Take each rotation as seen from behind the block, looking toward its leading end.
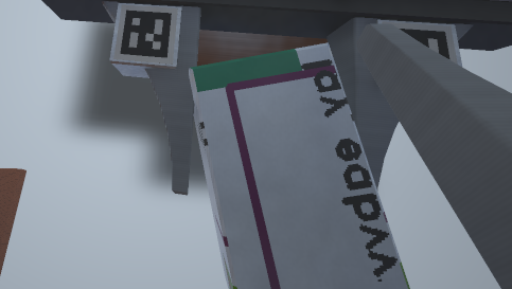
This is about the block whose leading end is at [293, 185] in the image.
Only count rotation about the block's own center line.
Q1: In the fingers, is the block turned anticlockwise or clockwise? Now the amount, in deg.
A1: Clockwise, 15.4°
